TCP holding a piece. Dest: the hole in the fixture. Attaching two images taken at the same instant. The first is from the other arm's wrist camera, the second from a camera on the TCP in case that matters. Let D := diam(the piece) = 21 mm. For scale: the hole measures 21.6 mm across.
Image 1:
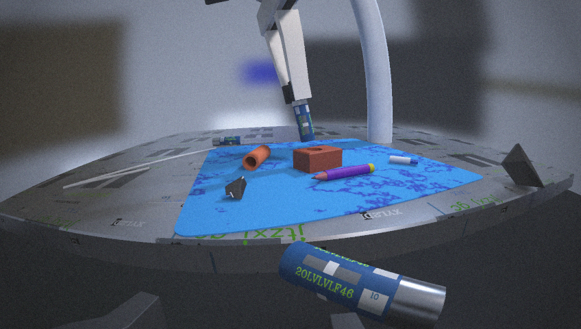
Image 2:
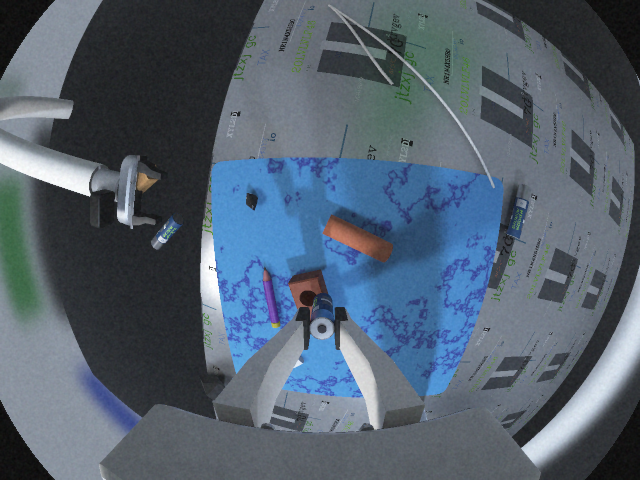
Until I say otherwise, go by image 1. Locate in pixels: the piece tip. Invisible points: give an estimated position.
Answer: (308, 140)
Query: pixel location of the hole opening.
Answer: (314, 149)
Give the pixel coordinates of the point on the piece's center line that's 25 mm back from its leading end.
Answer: (304, 123)
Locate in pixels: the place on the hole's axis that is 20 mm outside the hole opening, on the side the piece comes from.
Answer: (314, 134)
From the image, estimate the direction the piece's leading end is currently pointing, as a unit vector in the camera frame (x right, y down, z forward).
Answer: [0.22, 0.95, 0.20]
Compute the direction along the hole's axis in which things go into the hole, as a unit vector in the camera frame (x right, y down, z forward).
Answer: [0.03, 0.97, 0.25]
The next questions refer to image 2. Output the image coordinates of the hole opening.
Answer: (308, 298)
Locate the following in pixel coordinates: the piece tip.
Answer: (322, 301)
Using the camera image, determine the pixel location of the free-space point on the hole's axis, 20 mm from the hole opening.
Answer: (305, 307)
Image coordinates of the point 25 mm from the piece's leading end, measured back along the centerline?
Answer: (322, 309)
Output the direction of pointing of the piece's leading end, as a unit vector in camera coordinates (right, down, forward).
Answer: [0.02, -0.05, 1.00]
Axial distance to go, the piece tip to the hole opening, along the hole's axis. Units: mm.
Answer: 9.2 mm
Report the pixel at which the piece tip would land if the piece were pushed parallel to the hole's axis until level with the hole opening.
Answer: (323, 297)
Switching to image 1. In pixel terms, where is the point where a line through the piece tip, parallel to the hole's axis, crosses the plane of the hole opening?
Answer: (308, 147)
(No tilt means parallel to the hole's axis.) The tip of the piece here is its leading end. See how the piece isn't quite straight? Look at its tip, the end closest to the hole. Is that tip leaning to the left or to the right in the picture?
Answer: Right
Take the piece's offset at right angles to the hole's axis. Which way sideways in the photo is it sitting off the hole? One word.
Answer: left
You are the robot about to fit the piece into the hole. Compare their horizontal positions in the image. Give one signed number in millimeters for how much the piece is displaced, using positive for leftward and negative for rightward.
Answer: +8.7 mm
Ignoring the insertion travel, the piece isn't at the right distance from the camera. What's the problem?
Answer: It's too far from the camera.
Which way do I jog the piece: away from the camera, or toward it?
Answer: toward
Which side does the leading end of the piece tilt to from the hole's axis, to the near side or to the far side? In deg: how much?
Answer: Near side, 1 degree
